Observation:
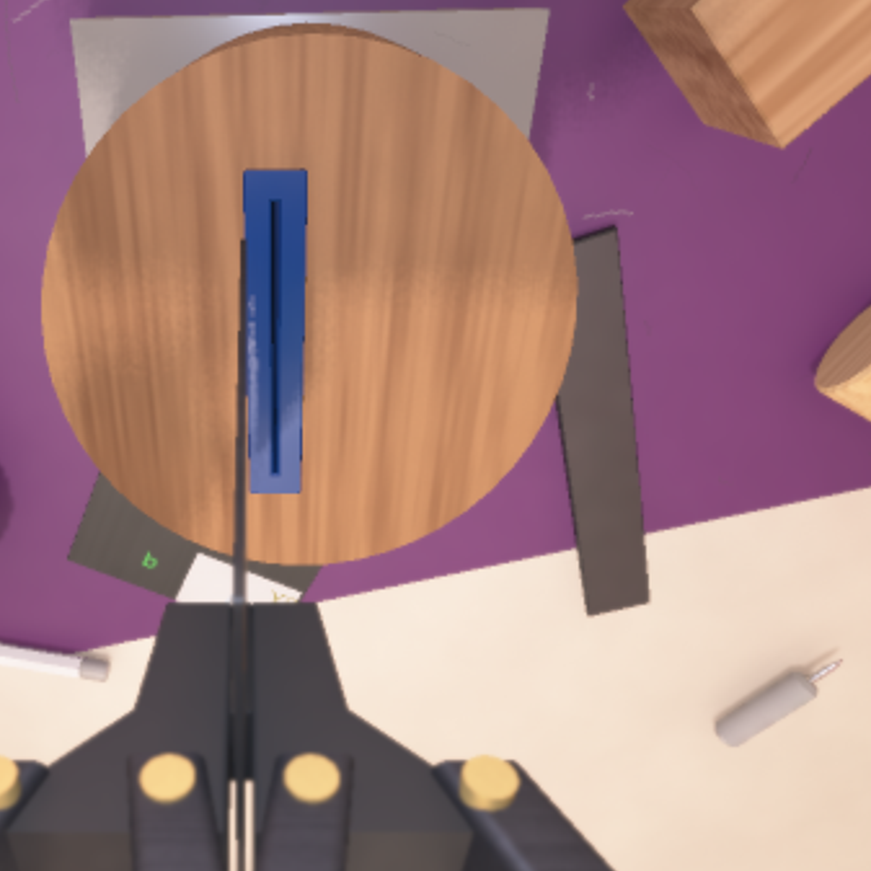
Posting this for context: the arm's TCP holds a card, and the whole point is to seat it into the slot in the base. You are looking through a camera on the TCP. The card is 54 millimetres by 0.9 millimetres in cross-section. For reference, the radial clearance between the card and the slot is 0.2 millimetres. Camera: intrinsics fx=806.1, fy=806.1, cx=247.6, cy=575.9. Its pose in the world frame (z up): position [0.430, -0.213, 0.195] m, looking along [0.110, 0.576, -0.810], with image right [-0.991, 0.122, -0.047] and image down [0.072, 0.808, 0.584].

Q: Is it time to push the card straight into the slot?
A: No. Swing the card's rear end 3° left and 3° toward the camera, pivoting on its tip. Move the card 4.9 mm right and 0.8 mm toward the camera. Then guide it straight in.
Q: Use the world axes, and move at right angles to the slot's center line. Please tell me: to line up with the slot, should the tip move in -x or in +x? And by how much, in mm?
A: -x, 5.0 mm
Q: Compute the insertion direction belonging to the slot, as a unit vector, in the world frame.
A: [0.00, 0.00, -1.00]
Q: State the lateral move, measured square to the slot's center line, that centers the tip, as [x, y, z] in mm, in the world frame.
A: [-5.0, 0.2, 0.0]
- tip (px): (244, 400)
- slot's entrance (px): (275, 352)
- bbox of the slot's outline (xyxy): [271, 208, 278, 470]
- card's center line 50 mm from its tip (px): (242, 579)
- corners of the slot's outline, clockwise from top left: (271, 208), (278, 208), (278, 470), (272, 470)
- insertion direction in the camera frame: [0.05, -0.58, 0.81]
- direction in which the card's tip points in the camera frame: [0.00, -0.62, 0.78]
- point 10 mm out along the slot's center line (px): (274, 371)
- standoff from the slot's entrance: 22.4 mm
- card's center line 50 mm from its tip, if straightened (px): (223, 563)
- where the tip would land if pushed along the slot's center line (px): (249, 353)
